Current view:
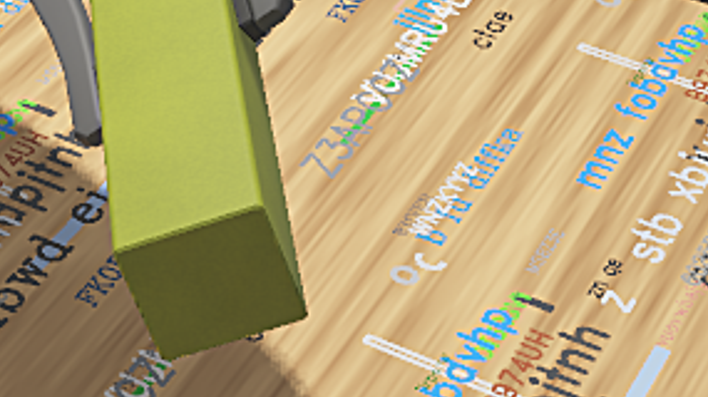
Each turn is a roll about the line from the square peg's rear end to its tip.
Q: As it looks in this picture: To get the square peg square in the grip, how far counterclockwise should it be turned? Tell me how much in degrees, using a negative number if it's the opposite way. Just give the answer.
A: 19
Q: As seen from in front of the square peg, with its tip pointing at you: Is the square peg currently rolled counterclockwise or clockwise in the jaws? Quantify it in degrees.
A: Clockwise, 19°
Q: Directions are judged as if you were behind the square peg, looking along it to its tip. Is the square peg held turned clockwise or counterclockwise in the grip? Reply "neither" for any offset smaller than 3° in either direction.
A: Counterclockwise
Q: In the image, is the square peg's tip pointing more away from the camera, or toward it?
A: Toward
